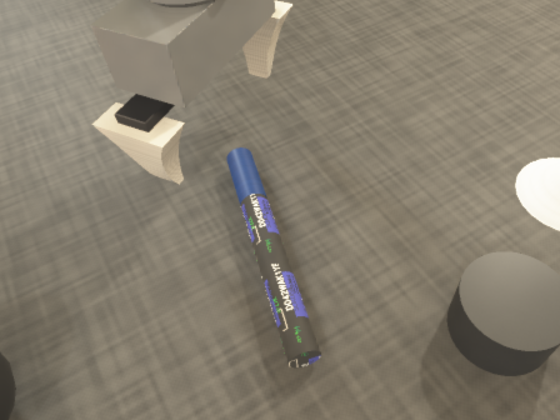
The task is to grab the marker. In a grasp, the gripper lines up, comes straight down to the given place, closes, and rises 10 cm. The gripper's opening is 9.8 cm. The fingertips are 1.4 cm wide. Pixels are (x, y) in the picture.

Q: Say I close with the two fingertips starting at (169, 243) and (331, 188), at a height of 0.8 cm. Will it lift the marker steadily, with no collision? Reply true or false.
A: true
